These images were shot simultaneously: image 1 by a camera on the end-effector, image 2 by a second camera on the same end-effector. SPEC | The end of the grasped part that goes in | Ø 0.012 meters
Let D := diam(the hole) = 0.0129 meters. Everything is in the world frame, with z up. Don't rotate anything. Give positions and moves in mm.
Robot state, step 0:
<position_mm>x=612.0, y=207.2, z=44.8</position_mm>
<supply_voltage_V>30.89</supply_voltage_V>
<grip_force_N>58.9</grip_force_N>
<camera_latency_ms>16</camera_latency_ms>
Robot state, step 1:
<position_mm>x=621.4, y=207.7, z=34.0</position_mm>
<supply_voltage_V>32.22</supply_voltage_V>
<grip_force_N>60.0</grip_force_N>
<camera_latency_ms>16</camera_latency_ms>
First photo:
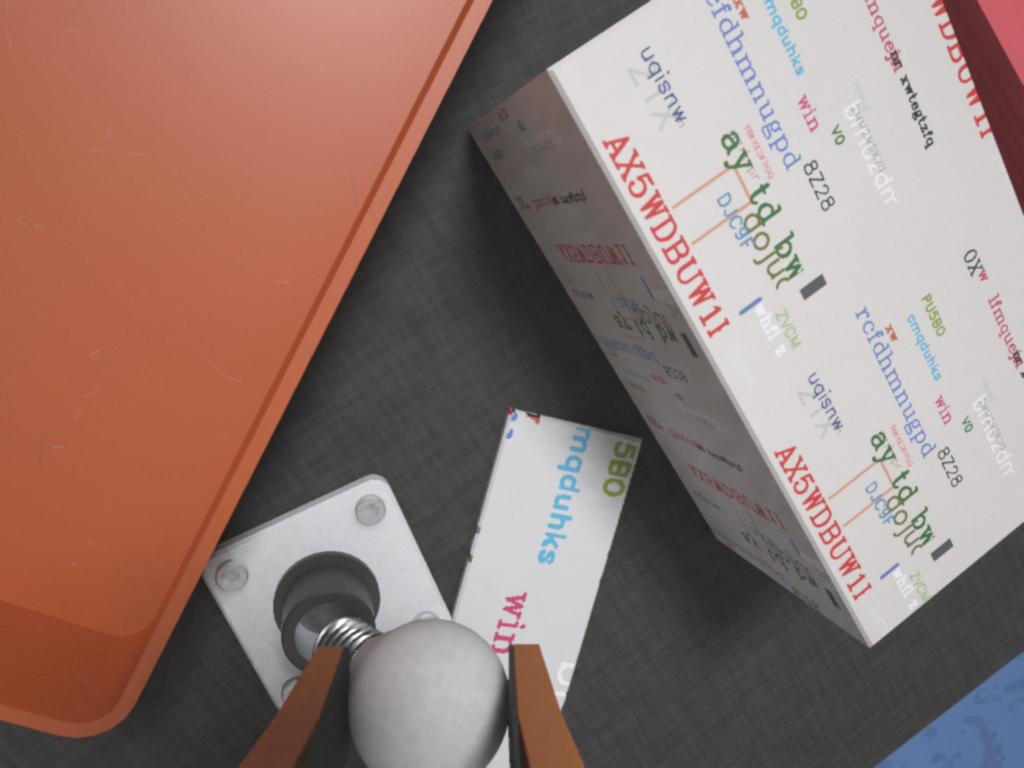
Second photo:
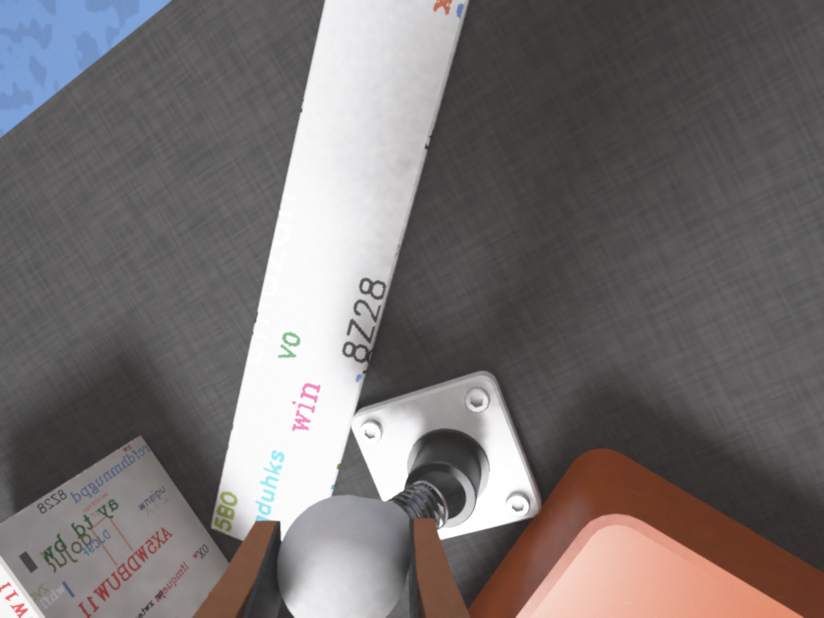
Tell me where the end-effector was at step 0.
x=612.0, y=207.2, z=44.8
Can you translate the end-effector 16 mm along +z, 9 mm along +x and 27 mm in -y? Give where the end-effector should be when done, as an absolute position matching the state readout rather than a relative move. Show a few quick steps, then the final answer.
Now at x=621.4, y=207.7, z=34.0
Move by x=9.0, y=-27.0, z=16.0
x: 621.4 + 9.0 = 630.4
y: 207.7 - 27.0 = 180.7
z: 34.0 + 16.0 = 50.0
Final answer: x=630.4, y=180.7, z=50.0
